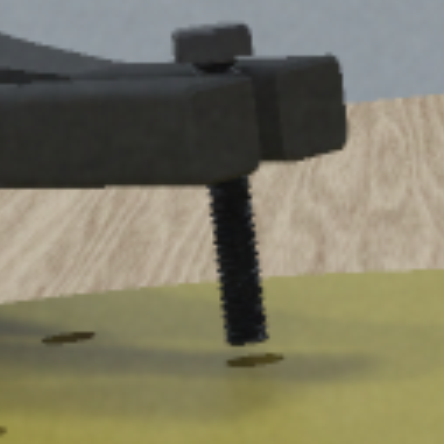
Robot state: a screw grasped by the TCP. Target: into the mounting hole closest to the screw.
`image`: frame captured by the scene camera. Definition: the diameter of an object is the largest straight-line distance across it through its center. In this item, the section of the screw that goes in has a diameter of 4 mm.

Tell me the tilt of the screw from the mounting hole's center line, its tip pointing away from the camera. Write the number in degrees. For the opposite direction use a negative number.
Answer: 0

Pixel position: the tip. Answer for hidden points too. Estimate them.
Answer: [247, 341]

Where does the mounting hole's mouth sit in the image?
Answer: [254, 360]

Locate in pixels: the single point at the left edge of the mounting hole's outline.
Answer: [224, 364]

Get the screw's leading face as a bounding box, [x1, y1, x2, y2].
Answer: [225, 336, 269, 345]

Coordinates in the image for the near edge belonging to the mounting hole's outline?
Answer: [255, 366]

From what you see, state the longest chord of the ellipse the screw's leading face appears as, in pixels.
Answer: 44 px

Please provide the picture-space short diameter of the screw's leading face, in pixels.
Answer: 8 px

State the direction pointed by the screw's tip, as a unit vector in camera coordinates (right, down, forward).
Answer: [0.10, 0.96, 0.26]

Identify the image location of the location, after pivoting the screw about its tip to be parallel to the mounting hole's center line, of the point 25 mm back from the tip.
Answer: [211, 50]

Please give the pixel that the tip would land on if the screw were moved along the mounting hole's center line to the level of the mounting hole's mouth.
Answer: [249, 360]

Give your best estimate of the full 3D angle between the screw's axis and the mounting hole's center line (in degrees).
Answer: 0°
